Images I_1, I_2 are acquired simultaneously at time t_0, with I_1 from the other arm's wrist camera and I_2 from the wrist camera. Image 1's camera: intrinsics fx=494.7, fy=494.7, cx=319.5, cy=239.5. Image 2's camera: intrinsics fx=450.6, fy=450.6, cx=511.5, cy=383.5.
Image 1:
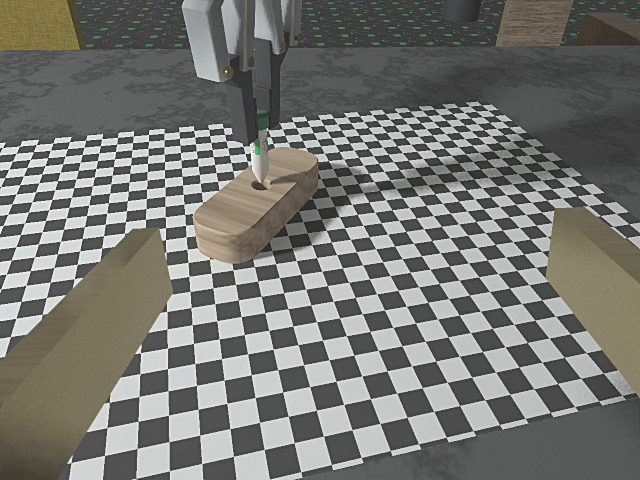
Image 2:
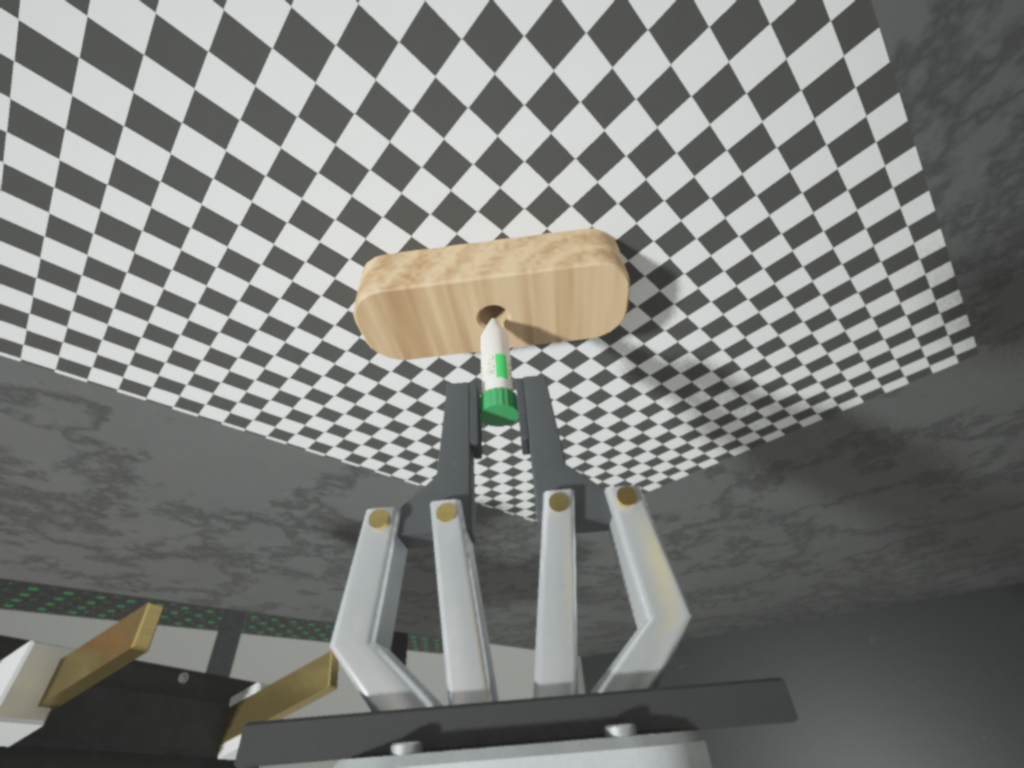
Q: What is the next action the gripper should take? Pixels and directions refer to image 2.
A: It's lined up and straight, so push it straight in.
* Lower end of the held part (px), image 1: [261, 182]
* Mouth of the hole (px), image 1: [261, 184]
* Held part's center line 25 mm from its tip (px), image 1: [258, 138]
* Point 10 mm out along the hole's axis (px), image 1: [260, 167]
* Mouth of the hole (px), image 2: [493, 317]
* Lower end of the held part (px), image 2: [493, 320]
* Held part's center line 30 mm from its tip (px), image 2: [497, 393]
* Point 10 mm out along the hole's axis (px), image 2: [494, 339]
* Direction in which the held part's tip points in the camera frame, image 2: [-0.06, -0.78, 0.62]
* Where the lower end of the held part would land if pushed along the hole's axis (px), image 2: [493, 317]
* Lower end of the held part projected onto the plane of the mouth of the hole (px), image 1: [261, 184]
